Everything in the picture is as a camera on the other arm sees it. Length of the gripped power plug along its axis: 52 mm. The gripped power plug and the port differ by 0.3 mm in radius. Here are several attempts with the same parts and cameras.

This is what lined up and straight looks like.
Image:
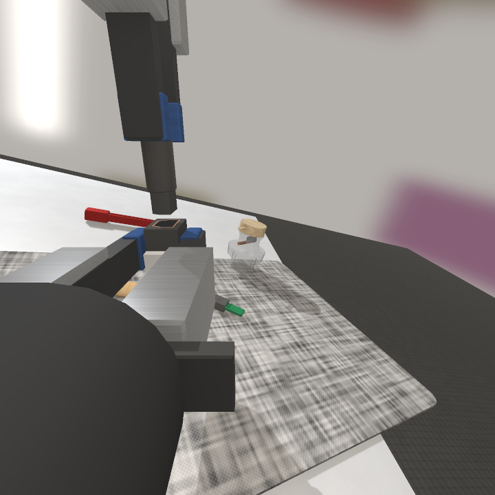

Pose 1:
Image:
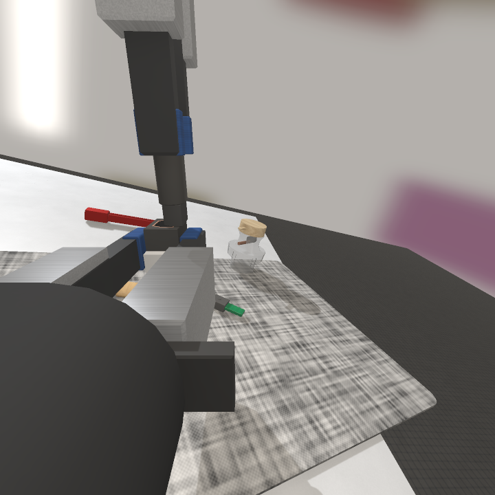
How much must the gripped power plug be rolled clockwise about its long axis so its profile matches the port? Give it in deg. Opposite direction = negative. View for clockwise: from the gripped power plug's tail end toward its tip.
0
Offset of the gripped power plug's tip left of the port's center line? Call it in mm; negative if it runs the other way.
-5.9
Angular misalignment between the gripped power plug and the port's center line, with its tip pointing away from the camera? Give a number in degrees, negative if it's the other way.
1
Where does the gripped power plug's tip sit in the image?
(176, 222)
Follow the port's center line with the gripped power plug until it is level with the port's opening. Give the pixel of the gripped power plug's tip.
(176, 223)
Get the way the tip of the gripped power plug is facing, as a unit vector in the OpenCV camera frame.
[0.00, 0.93, 0.37]

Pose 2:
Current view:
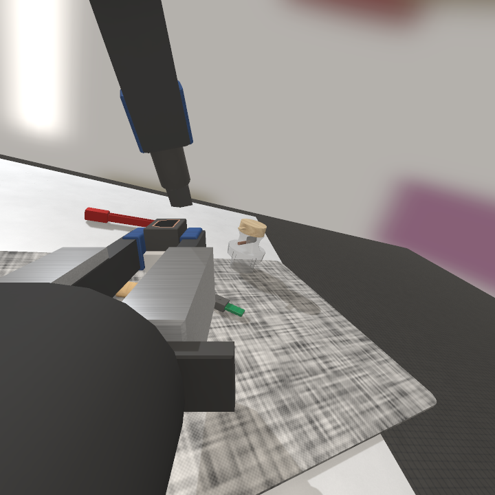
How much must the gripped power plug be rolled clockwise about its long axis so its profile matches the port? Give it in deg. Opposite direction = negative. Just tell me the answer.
15
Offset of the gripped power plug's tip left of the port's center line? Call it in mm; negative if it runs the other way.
-9.7
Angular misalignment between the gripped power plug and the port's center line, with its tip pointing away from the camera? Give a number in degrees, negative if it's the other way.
27
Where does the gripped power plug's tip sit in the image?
(180, 198)
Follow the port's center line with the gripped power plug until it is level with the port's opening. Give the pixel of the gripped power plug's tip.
(183, 227)
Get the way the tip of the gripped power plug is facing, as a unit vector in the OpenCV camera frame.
[0.03, 0.65, 0.76]

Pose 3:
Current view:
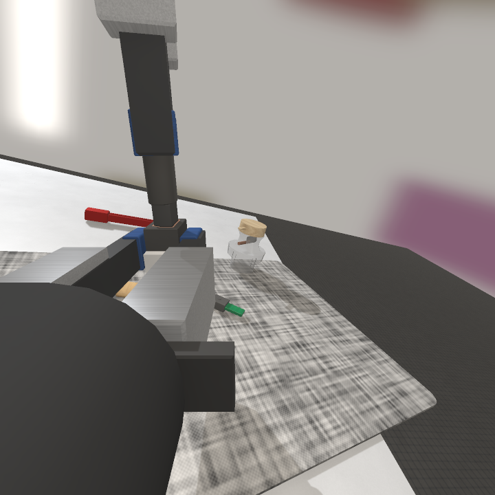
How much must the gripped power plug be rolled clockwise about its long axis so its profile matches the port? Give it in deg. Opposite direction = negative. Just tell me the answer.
0
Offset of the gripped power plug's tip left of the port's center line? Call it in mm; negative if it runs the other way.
0.0
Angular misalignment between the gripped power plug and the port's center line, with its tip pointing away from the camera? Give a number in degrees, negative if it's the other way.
0
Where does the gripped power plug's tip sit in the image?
(166, 223)
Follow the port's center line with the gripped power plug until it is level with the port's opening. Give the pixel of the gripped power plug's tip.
(166, 223)
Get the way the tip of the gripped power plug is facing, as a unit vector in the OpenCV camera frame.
[0.00, 0.94, 0.35]
